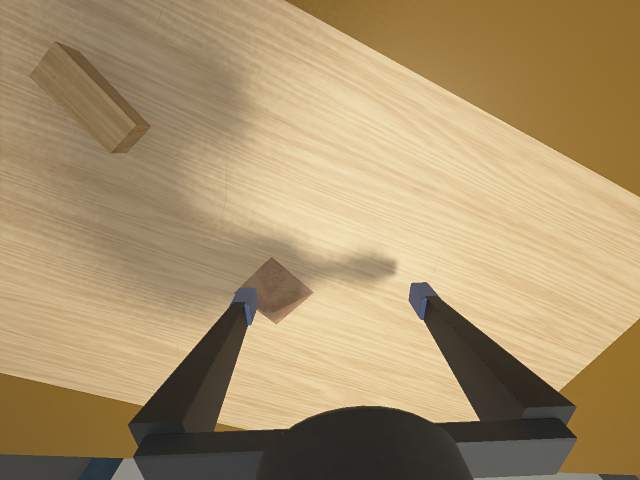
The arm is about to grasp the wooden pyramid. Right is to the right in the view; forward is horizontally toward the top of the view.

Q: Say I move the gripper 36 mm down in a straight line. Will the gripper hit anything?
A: Yes
